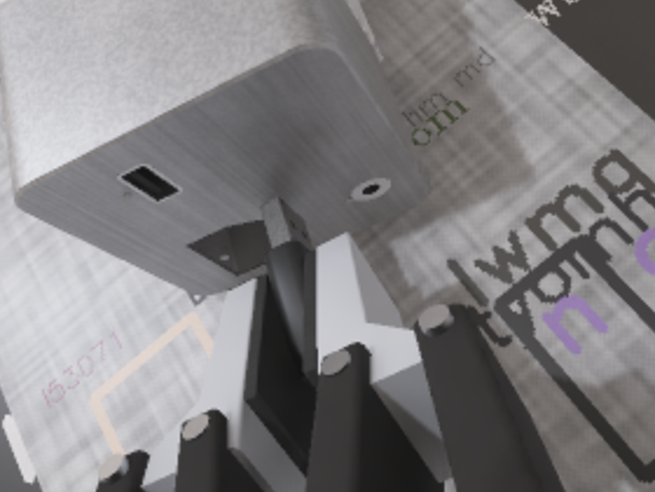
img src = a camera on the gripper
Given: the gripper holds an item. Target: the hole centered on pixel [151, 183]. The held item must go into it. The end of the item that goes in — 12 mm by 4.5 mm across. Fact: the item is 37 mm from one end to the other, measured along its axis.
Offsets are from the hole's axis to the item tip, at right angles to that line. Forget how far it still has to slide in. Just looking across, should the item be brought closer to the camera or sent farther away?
closer

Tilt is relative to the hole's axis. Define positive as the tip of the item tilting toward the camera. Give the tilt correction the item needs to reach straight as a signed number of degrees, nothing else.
7

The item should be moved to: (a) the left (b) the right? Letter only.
a

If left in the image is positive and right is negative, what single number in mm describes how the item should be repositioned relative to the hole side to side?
+23 mm
